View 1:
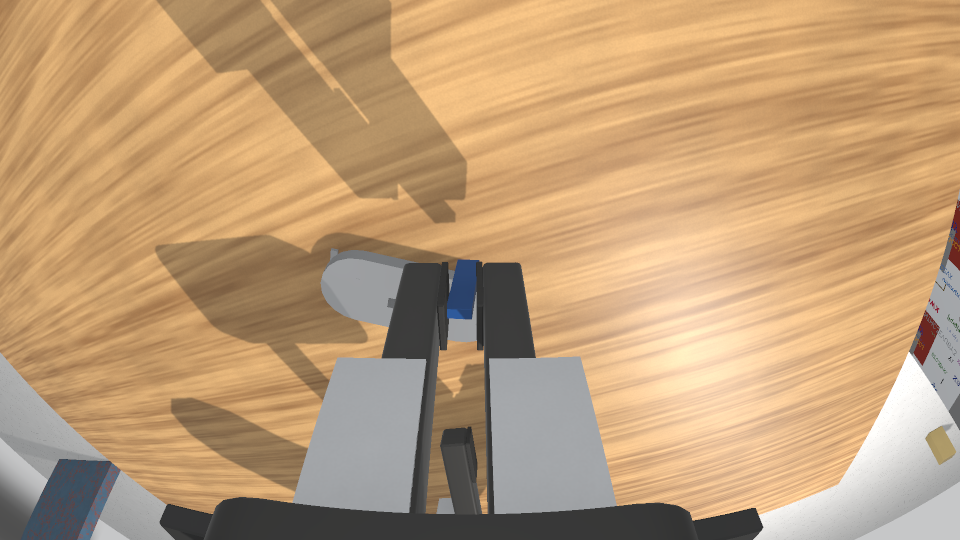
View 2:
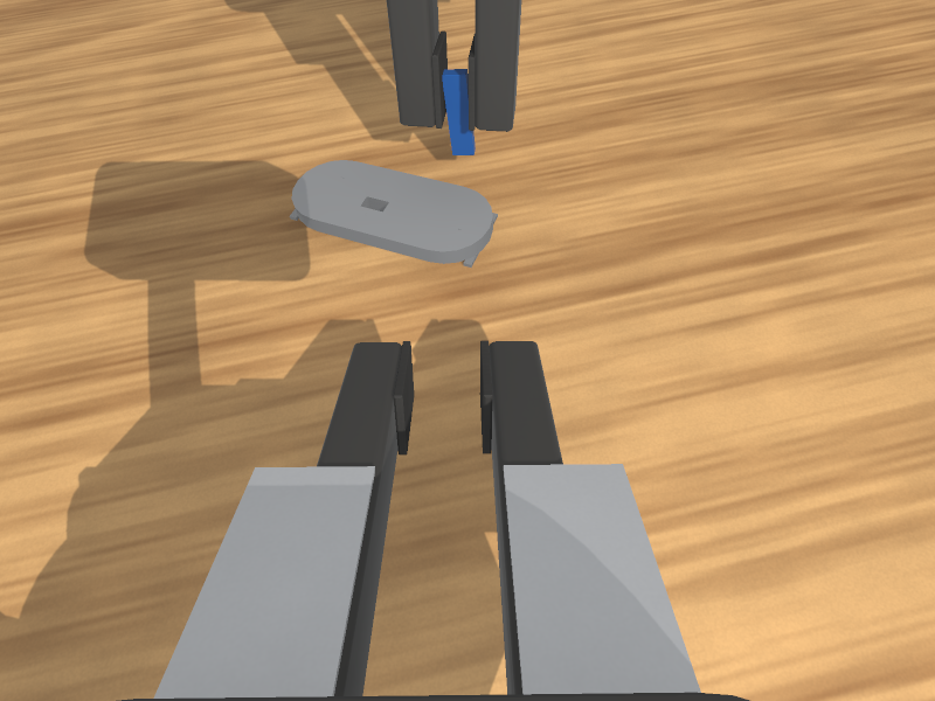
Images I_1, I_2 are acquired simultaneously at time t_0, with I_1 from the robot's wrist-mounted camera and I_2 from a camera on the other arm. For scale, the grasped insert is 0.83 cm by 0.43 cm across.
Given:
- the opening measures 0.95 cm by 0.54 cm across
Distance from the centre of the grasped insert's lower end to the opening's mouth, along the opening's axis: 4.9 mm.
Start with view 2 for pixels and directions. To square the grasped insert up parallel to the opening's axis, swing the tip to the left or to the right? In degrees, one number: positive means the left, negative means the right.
2
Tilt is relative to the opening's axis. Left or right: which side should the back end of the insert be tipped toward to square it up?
Right
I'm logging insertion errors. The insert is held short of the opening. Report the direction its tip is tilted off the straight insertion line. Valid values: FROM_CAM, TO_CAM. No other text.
TO_CAM
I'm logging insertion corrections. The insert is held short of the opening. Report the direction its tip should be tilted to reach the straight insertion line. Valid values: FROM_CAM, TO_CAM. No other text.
FROM_CAM
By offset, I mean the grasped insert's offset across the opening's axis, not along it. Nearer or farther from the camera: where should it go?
nearer
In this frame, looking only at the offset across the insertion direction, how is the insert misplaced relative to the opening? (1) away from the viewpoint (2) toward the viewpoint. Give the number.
1
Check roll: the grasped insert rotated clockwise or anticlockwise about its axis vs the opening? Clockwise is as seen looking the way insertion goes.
Anticlockwise
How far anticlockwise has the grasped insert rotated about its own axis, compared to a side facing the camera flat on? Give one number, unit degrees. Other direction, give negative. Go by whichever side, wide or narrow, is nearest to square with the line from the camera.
-11
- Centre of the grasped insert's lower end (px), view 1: (468, 264)
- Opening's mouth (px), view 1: (398, 304)
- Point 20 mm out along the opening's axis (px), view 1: (390, 337)
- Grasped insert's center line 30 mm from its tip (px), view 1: (459, 311)
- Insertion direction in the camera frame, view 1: [0.02, -0.59, 0.81]
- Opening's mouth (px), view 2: (374, 204)
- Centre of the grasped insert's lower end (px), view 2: (464, 152)
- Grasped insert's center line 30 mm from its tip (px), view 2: (454, 75)
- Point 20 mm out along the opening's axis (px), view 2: (364, 160)
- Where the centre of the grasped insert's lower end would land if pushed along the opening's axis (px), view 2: (464, 162)
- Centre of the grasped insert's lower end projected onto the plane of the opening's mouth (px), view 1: (469, 256)
